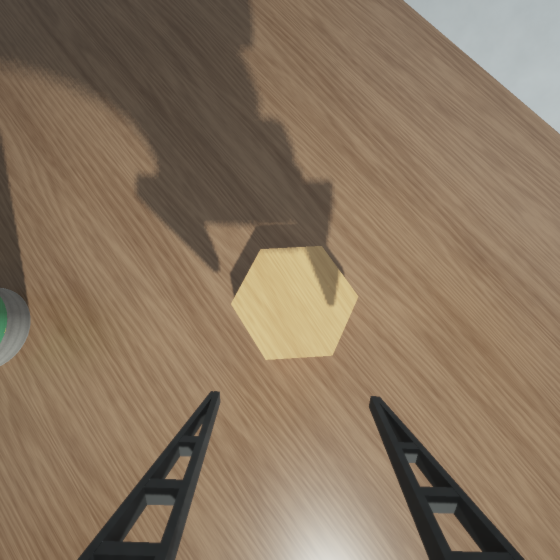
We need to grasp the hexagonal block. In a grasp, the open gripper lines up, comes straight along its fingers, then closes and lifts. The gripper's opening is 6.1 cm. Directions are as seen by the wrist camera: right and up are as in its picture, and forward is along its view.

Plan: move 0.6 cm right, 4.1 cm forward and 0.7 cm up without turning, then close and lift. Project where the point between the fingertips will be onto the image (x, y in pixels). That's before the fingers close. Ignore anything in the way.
[300, 354]

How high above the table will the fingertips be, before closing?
1.9 cm

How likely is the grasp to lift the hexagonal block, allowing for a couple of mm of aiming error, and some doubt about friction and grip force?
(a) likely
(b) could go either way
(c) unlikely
c

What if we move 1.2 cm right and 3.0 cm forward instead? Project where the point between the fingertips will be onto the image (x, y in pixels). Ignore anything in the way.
[314, 372]

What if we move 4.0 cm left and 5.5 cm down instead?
[197, 533]
